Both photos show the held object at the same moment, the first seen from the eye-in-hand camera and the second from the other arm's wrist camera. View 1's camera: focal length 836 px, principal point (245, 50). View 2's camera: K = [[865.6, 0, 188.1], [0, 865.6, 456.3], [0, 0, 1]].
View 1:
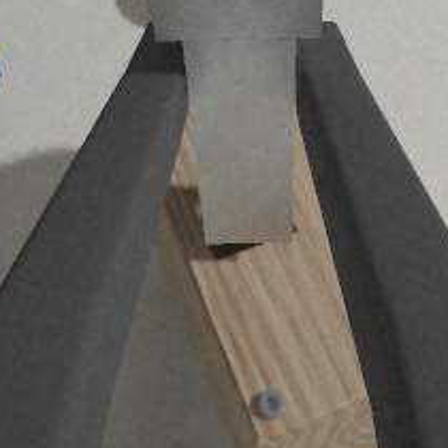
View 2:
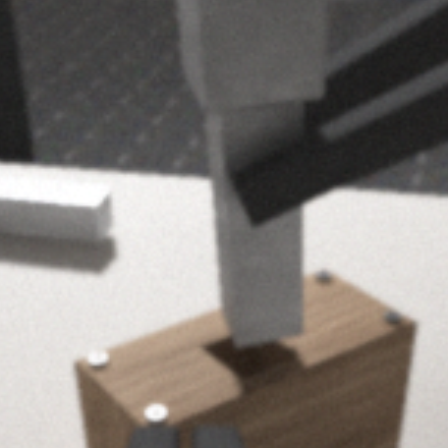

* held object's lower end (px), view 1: (249, 207)
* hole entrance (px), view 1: (240, 210)
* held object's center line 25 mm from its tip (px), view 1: (245, 138)
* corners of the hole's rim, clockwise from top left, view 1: (187, 191), (262, 165), (294, 230), (216, 259)
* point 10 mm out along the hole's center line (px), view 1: (240, 187)
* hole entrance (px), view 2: (249, 351)
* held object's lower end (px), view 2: (261, 322)
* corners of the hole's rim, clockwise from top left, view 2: (202, 347), (256, 326), (297, 355), (241, 378)
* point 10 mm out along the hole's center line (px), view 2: (249, 321)
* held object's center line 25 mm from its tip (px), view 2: (257, 244)
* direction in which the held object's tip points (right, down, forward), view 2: [0.09, 0.73, 0.67]
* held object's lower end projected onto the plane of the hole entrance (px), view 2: (260, 345)
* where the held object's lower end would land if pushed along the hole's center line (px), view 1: (248, 224)

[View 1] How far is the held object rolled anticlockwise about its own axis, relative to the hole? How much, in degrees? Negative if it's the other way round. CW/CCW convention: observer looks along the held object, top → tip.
-22

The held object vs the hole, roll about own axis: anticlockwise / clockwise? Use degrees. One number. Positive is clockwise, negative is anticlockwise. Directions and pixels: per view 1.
22

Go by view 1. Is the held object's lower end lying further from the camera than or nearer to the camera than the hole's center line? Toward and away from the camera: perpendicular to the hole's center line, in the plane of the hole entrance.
nearer

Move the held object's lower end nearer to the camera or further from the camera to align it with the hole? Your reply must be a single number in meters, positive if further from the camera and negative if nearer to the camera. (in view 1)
0.004

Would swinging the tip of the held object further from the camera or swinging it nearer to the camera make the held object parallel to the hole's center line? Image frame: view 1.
further

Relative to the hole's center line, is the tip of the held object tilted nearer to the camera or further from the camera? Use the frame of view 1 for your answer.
nearer

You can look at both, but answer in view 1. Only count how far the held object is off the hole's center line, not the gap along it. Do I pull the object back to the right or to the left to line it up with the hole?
left

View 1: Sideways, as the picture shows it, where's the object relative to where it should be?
Too far right
